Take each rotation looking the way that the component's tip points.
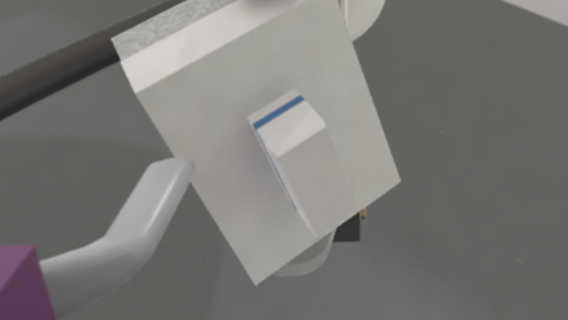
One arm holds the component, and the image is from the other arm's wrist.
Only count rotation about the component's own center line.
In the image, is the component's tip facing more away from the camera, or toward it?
Toward
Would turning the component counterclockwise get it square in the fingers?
Yes
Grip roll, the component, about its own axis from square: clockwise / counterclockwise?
Clockwise
